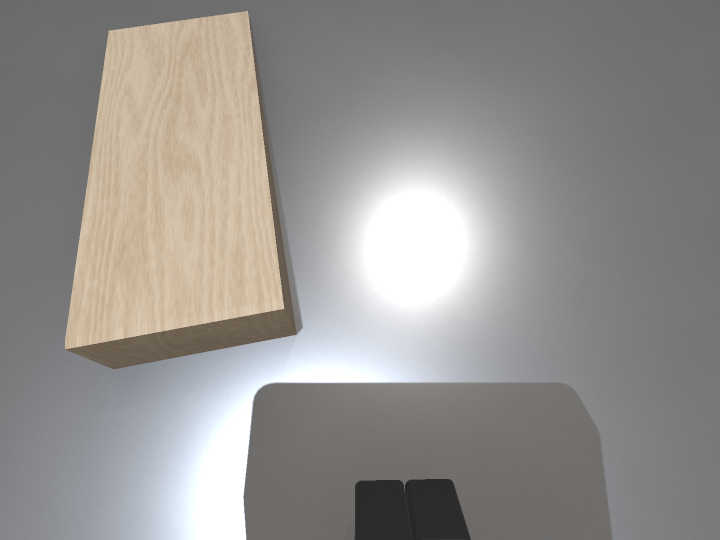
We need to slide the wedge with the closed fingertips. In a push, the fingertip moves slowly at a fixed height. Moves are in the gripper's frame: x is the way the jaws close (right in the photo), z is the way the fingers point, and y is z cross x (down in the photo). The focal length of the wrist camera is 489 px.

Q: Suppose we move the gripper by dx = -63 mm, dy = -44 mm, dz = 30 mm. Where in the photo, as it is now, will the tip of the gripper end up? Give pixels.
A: [122, 255]

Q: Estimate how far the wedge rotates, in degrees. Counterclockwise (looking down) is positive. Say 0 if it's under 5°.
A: -17

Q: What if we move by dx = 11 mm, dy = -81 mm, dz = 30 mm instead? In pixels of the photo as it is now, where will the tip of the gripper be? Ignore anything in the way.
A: [440, 79]

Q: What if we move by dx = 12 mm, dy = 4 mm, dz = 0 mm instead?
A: [464, 515]
